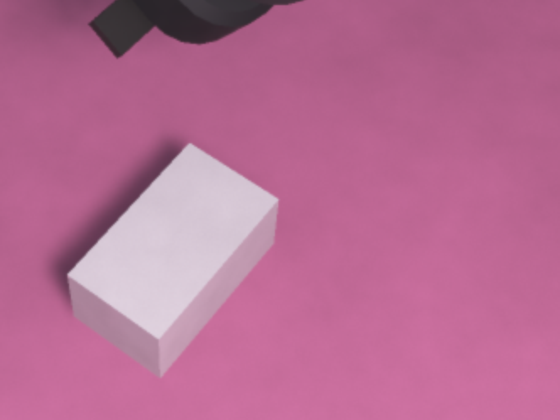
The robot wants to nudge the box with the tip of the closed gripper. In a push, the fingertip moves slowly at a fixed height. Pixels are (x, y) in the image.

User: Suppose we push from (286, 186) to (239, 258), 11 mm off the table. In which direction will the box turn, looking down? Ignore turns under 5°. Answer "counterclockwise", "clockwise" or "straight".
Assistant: clockwise
